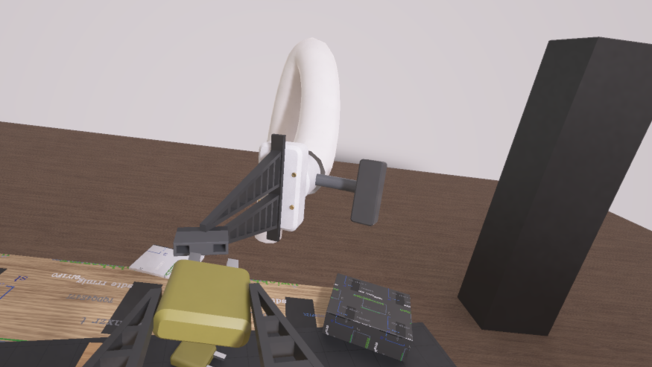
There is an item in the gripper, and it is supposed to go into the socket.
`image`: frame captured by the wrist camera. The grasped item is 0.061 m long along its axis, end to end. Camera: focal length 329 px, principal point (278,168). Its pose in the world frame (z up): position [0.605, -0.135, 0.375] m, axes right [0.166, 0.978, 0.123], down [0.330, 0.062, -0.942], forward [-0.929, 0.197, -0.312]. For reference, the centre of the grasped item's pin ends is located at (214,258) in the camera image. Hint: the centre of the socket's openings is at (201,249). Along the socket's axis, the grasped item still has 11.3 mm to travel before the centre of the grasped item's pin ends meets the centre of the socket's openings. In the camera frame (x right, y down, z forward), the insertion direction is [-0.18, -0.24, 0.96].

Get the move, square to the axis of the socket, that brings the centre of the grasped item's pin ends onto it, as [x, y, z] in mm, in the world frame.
[0.0, -7.9, 0.2]
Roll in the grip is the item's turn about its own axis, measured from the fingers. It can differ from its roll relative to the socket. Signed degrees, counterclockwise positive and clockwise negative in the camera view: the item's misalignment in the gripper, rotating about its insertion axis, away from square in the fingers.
-11°
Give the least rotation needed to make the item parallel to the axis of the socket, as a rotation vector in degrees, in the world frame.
[0, 0, 4]
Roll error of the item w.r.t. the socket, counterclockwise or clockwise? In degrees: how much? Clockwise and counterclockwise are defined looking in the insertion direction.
11° clockwise
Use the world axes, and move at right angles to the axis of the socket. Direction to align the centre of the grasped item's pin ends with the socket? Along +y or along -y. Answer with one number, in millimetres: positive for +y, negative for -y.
-7.9
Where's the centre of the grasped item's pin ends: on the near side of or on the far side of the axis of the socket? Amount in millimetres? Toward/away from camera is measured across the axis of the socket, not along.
0.2 mm to the far side
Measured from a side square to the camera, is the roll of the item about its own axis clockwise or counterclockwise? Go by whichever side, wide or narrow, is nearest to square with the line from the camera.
Clockwise
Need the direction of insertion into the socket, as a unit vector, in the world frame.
[-1.00, 0.00, -0.10]
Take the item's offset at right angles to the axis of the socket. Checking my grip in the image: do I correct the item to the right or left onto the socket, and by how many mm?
Left, 7.9 mm
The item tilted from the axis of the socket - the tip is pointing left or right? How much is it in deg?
4° right
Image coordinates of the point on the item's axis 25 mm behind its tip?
(210,283)
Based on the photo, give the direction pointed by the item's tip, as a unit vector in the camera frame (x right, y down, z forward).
[-0.11, -0.23, 0.97]
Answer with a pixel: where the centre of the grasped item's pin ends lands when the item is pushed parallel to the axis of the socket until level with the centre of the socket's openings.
(214,249)
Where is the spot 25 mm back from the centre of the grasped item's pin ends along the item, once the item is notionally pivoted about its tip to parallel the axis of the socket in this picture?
(213,283)
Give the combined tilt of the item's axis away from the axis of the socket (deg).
4
